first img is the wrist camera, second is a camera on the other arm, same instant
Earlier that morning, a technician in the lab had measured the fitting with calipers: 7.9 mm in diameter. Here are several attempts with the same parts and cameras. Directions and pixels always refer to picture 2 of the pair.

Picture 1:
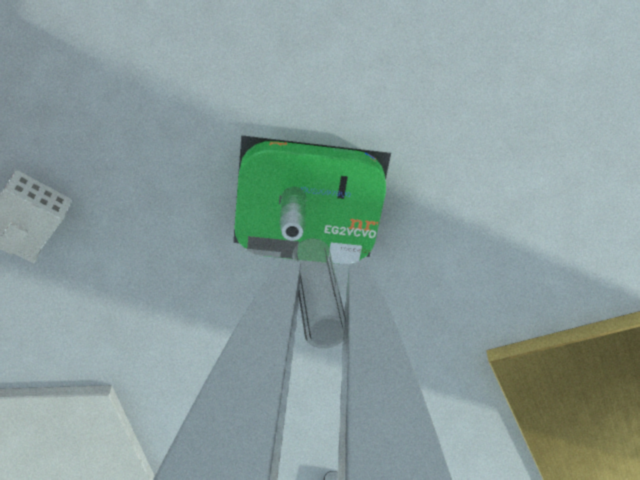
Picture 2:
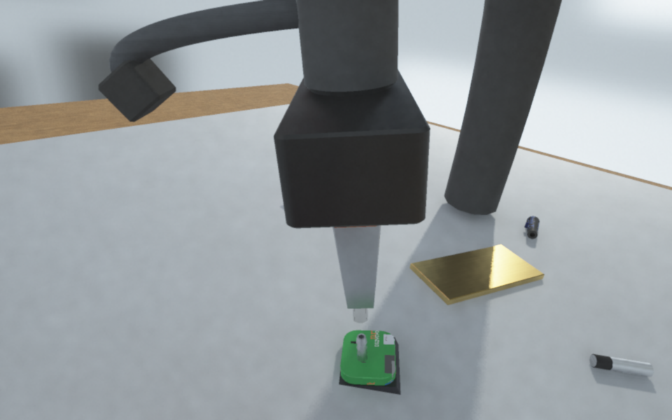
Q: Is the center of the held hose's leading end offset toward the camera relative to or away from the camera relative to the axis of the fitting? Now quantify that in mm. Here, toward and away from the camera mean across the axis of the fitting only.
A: 5.6 mm away

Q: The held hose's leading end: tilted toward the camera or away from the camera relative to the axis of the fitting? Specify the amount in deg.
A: 6° toward
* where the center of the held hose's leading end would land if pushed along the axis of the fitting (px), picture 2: (360, 331)
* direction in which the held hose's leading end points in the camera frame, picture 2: [0.05, 0.94, 0.33]

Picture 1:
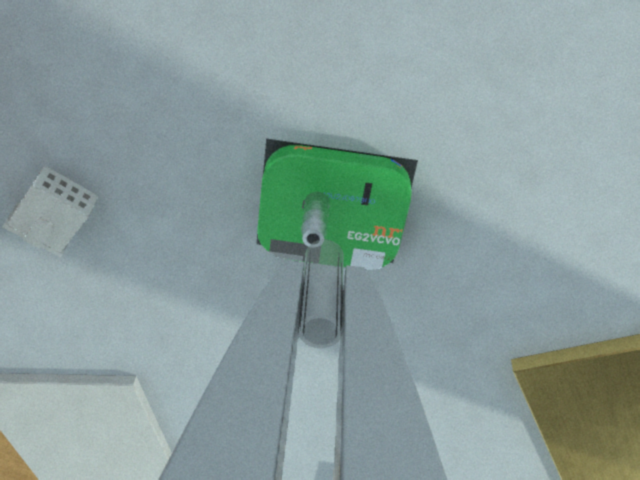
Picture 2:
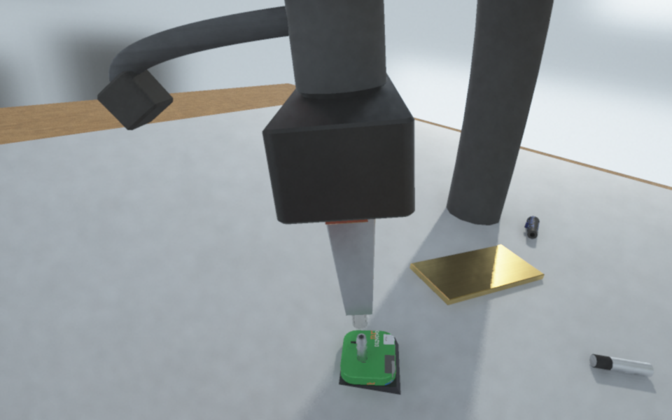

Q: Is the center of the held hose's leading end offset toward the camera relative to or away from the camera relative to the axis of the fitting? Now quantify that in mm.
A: 3.6 mm away

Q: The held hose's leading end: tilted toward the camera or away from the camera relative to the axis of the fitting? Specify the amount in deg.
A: 1° toward
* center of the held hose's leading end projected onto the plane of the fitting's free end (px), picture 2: (360, 333)
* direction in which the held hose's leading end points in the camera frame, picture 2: [0.09, 0.90, 0.42]

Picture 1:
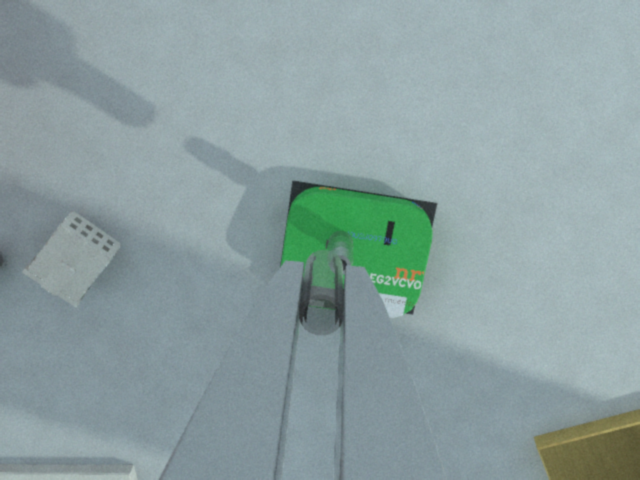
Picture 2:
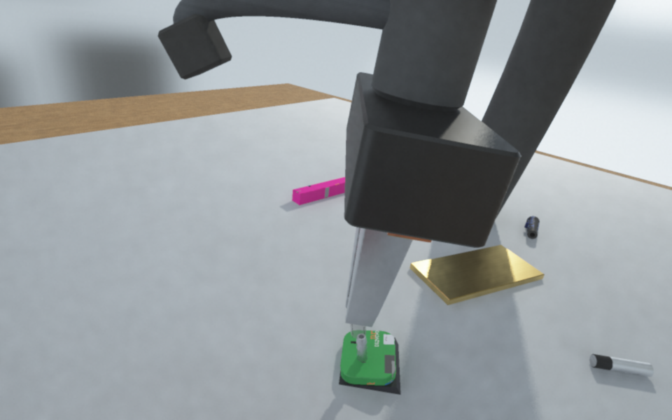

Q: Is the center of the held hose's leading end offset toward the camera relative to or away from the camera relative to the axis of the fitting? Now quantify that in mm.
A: 4.7 mm toward

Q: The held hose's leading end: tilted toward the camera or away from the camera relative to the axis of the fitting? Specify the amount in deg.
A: 0°
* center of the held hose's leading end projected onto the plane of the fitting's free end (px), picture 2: (358, 341)
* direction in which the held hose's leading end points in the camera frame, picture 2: [0.08, 0.90, 0.43]
